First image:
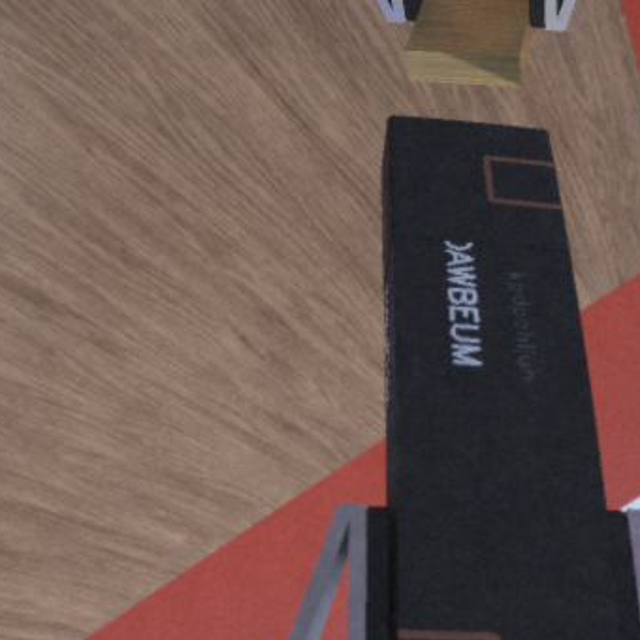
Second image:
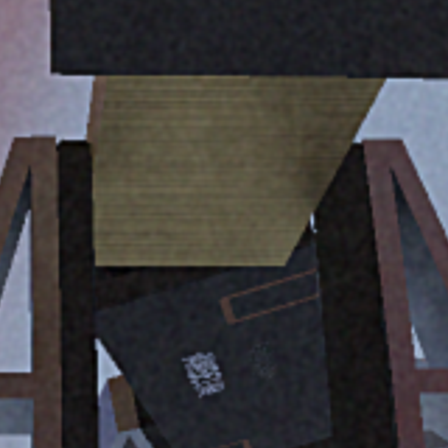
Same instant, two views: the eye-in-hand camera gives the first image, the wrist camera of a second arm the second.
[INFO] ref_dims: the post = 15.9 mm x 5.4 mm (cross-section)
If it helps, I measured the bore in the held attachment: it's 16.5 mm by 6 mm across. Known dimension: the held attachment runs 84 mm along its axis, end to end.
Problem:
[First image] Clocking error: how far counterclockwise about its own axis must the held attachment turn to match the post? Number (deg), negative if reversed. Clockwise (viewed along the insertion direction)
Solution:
13

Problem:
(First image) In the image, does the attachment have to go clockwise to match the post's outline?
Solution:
No.

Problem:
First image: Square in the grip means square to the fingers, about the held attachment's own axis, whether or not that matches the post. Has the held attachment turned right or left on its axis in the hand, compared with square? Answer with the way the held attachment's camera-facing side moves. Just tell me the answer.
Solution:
Right

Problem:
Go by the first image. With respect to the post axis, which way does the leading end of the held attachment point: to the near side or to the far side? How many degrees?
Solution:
3° to the far side

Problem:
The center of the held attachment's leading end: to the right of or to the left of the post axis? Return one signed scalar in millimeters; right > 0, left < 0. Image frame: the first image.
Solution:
3.1

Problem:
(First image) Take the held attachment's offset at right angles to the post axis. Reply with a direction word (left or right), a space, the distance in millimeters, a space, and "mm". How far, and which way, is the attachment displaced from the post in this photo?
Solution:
right 3.1 mm

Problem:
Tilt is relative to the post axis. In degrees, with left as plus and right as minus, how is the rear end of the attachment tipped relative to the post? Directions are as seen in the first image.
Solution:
-13°

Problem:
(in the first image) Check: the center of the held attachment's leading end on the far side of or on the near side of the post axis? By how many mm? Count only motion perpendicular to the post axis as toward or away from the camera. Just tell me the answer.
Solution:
4.6 mm to the far side

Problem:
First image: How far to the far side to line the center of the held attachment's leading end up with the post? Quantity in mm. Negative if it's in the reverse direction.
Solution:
-4.6

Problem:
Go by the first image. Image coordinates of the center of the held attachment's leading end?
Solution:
(463, 150)

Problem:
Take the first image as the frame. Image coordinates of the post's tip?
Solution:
(462, 68)

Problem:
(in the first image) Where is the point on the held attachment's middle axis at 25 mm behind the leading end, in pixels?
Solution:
(476, 289)

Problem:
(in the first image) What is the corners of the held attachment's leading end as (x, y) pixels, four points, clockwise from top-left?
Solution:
(387, 113), (549, 128), (532, 186), (380, 173)

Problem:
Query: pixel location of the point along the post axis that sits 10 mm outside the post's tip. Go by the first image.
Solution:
(449, 112)

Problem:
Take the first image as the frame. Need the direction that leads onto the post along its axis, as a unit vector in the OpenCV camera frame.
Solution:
[0.26, -0.89, 0.36]

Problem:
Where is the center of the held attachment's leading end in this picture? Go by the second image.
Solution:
(181, 222)

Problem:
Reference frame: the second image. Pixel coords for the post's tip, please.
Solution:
(180, 232)

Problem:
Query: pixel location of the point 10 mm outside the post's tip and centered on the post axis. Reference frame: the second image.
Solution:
(166, 274)

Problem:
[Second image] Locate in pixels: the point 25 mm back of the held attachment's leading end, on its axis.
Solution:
(211, 304)

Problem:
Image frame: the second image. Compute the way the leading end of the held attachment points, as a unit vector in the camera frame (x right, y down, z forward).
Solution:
[-0.24, -0.33, -0.91]

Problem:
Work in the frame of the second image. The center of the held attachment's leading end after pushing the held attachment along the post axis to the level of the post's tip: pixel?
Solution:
(198, 170)

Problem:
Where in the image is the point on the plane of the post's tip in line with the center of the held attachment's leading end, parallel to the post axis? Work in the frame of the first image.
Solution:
(477, 98)

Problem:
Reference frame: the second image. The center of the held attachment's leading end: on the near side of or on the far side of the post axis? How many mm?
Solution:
5.5 mm to the far side
